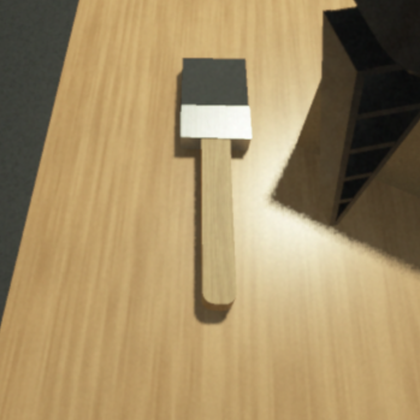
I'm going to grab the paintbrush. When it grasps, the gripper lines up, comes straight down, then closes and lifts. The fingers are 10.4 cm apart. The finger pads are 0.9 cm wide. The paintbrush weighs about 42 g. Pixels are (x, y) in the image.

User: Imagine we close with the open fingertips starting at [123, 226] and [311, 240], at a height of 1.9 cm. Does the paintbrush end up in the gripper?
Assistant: No.
